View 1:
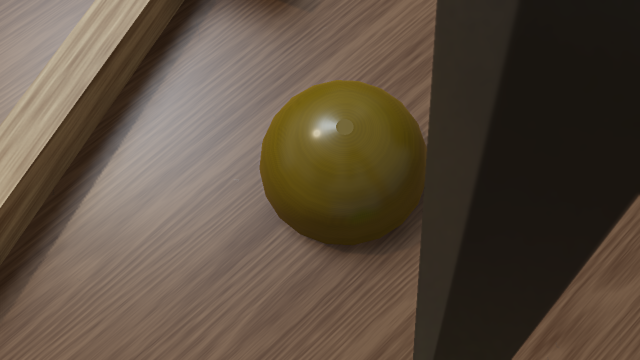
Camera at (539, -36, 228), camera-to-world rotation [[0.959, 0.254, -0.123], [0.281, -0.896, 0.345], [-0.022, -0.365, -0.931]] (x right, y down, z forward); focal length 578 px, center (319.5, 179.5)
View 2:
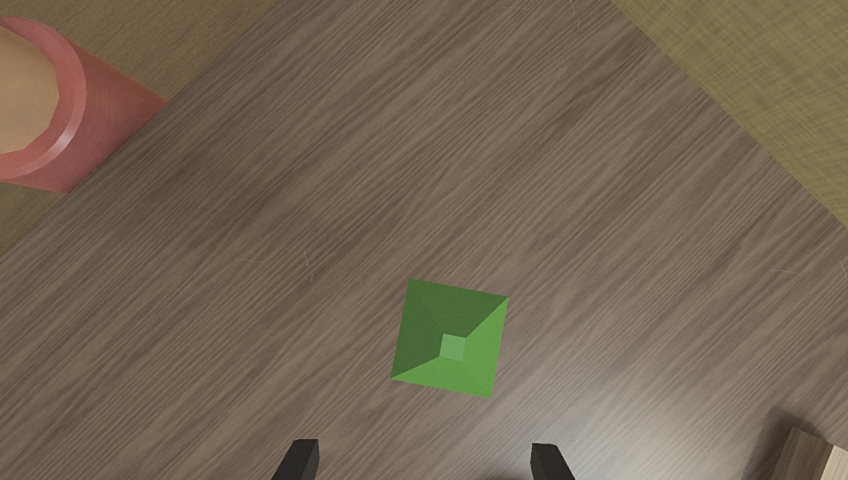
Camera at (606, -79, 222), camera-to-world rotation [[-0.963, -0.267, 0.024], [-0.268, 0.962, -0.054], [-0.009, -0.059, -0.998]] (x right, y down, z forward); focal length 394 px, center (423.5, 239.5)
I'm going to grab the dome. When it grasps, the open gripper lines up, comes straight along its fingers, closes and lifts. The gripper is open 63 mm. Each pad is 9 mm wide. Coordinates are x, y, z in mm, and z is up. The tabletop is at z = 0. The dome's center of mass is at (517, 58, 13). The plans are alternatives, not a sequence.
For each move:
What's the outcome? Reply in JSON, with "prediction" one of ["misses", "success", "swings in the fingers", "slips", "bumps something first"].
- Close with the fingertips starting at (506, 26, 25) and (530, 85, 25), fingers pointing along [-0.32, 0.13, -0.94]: {"prediction": "slips"}
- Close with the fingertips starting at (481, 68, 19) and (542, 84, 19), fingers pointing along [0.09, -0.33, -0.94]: {"prediction": "slips"}
